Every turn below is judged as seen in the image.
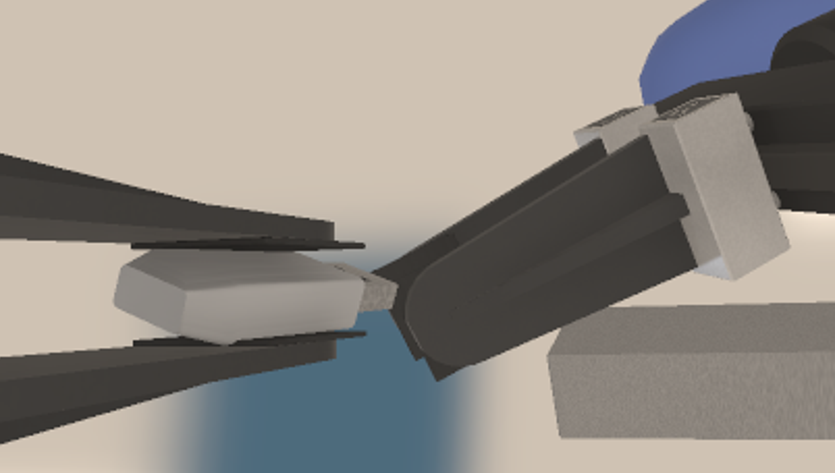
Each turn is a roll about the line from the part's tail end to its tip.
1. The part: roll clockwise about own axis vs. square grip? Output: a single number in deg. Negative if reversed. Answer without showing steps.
20
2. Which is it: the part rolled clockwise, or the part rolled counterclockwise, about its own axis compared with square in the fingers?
clockwise
